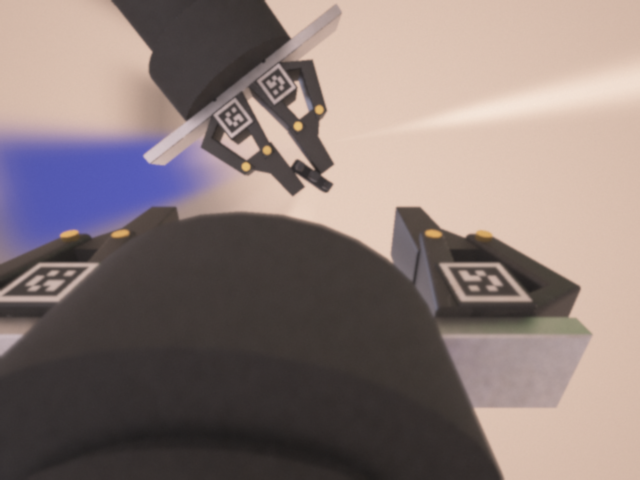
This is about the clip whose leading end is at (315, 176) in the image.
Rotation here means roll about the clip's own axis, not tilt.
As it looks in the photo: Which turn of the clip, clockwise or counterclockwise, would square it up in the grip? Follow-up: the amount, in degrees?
18° clockwise
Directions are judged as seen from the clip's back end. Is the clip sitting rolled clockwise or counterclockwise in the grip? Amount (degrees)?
18° clockwise
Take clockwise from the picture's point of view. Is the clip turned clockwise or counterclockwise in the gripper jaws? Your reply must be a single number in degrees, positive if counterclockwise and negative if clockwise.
18
